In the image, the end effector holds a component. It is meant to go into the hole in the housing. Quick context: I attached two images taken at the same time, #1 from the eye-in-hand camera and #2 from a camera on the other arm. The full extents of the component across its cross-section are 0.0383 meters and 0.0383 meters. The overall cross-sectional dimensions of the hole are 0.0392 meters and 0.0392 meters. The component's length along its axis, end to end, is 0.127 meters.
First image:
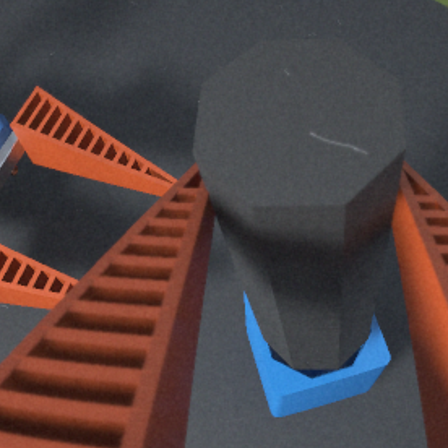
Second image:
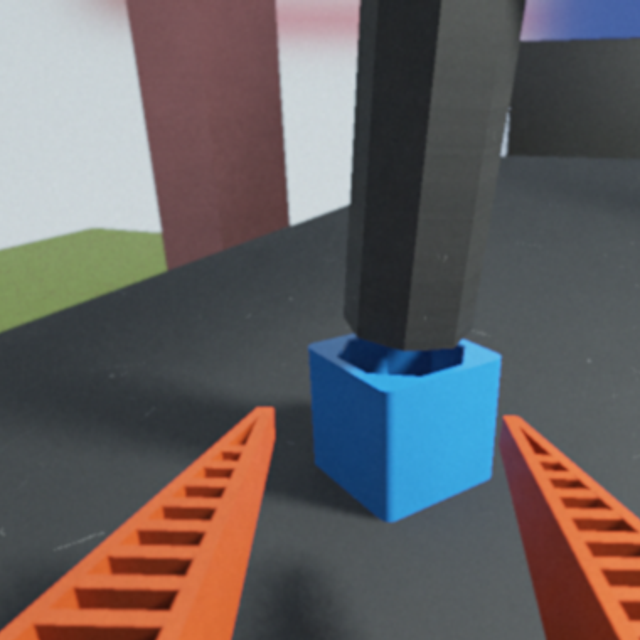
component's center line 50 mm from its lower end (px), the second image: (425, 159)
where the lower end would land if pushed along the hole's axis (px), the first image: (313, 328)
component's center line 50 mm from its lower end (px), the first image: (311, 270)
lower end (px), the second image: (407, 323)
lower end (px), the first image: (315, 319)
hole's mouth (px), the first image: (316, 325)
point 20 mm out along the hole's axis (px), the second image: (403, 291)
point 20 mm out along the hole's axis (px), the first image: (320, 307)
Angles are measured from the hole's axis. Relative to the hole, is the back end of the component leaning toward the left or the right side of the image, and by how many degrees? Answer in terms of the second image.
Toward the right side, 5 degrees
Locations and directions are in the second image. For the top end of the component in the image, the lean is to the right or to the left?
right
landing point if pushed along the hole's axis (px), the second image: (407, 351)
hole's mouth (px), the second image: (402, 351)
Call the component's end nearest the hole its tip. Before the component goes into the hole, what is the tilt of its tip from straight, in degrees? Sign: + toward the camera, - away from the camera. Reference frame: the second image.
-5°
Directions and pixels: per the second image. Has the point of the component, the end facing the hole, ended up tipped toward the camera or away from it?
Away from it
